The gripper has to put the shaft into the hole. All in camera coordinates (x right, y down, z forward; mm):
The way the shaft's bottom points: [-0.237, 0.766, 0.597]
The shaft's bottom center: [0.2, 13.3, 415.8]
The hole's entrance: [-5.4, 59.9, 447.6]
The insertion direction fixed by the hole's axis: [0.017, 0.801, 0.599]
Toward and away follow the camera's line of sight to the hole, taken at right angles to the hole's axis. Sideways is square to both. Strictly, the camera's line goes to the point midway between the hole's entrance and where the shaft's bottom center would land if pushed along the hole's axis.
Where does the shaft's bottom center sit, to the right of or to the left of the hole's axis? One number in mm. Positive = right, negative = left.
6.6
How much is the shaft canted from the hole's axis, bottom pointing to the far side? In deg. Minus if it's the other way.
2
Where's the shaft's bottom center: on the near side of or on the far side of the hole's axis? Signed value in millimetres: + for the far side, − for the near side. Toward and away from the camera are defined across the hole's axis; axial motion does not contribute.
2.3
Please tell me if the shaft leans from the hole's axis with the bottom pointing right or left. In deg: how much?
left, 15°
